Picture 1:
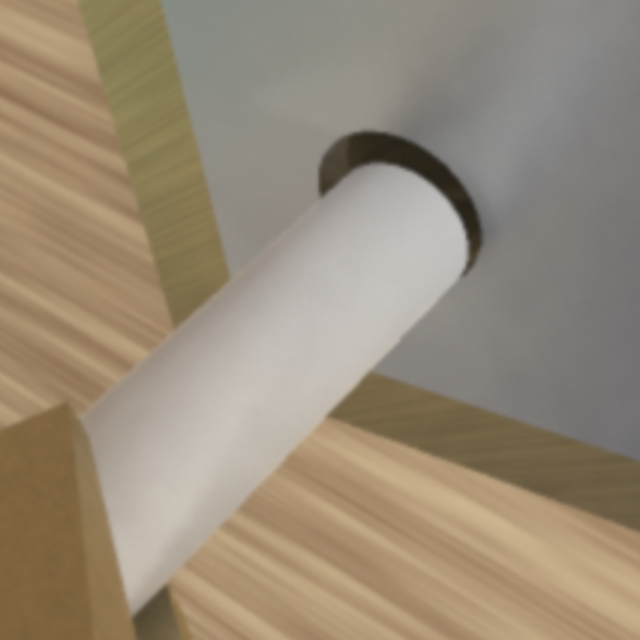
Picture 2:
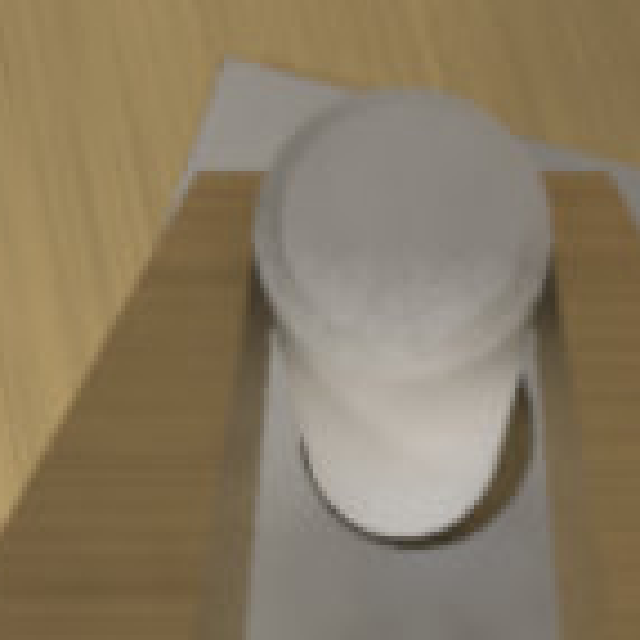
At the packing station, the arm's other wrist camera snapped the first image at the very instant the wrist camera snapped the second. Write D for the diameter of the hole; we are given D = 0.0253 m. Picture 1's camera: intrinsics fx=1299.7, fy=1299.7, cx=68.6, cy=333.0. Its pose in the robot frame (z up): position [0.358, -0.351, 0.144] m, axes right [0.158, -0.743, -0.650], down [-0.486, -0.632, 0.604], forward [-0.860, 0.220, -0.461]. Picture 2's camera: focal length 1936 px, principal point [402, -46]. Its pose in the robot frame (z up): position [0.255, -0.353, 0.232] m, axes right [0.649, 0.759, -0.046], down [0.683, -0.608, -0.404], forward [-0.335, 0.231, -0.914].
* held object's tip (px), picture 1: [407, 221]
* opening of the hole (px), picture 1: [396, 210]
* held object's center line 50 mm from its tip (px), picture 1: [174, 446]
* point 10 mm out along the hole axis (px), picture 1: [356, 253]
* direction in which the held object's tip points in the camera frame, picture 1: [0.67, -0.57, 0.48]
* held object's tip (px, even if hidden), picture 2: [402, 440]
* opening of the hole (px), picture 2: [416, 426]
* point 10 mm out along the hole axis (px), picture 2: [412, 408]
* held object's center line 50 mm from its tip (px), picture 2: [402, 334]
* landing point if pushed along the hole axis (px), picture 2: [403, 441]
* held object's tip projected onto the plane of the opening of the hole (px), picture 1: [409, 219]

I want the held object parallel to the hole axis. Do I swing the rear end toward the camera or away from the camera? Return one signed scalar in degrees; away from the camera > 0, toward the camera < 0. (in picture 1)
2

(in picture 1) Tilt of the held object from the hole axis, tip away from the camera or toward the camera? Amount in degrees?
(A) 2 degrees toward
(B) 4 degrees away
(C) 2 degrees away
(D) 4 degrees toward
C

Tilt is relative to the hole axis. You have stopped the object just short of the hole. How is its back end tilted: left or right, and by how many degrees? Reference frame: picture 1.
Left, 2°

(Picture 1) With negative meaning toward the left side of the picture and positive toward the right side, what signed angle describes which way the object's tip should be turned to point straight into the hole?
-2°
